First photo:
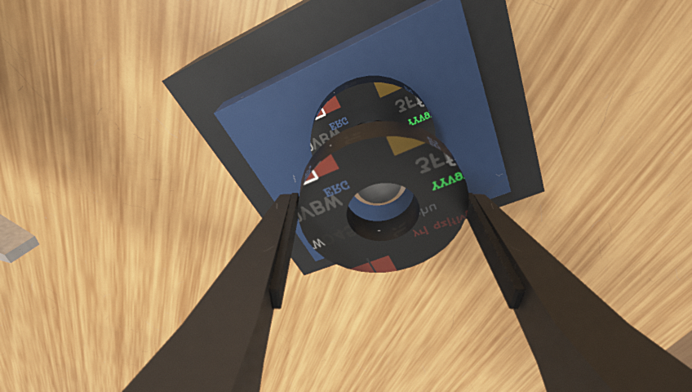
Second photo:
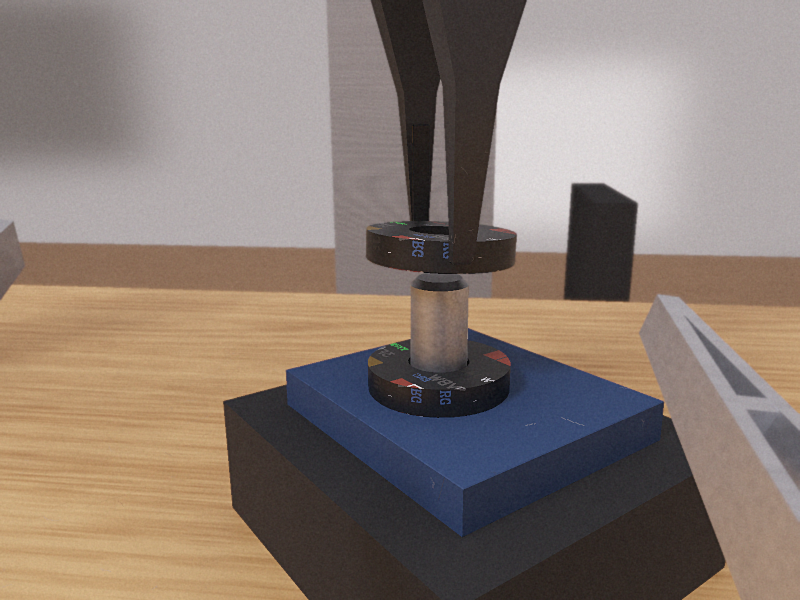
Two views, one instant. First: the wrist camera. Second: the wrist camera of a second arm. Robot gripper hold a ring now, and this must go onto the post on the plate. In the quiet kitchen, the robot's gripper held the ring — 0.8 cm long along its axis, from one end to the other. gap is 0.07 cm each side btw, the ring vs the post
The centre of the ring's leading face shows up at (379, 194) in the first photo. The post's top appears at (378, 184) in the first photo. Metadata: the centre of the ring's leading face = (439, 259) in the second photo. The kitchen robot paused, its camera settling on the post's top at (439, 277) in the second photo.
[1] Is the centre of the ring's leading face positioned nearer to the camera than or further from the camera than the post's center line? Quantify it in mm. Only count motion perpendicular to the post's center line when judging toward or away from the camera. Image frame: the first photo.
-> 0.0 mm
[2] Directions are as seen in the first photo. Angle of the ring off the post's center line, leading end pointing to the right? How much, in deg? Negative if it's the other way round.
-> -1
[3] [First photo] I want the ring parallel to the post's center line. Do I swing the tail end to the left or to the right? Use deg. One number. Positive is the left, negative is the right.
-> 1
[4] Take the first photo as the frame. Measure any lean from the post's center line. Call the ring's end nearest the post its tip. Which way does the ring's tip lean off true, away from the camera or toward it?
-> Toward
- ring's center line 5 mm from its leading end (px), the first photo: (381, 205)
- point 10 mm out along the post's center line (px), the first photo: (381, 204)
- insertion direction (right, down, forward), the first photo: [0.00, -0.54, 0.84]
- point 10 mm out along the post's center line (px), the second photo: (439, 242)
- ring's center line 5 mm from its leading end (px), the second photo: (440, 241)
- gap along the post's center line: 5.2 mm
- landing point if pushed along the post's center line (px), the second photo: (439, 277)
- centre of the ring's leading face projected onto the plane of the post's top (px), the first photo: (378, 184)
